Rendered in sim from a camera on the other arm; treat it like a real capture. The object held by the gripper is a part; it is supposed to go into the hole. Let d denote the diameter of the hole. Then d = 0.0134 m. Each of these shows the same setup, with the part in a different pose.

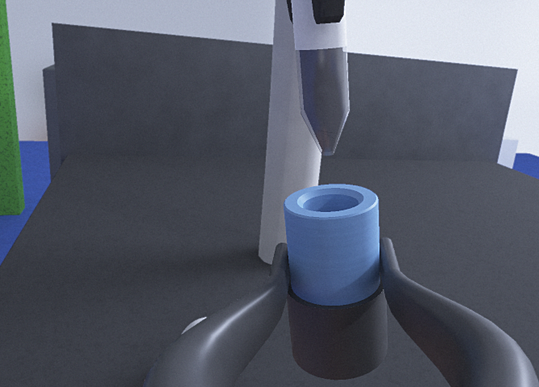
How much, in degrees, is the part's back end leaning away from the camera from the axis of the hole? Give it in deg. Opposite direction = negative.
0

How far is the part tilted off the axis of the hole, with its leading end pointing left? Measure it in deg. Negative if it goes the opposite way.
0

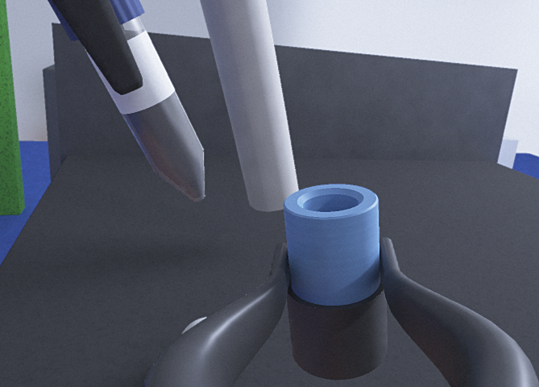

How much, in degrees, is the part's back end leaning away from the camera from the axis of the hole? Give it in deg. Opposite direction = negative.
-10

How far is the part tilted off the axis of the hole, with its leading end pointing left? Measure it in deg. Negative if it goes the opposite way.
-15

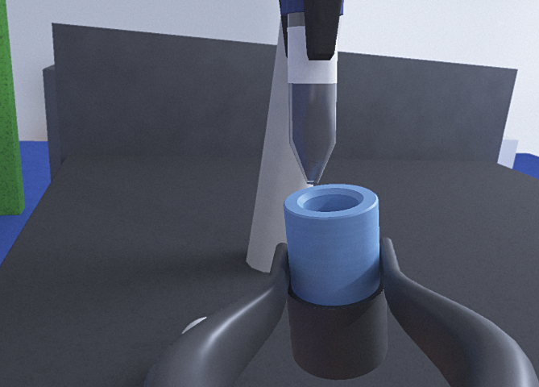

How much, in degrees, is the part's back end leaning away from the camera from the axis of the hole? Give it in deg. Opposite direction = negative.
5

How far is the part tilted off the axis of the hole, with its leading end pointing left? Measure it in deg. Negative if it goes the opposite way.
4
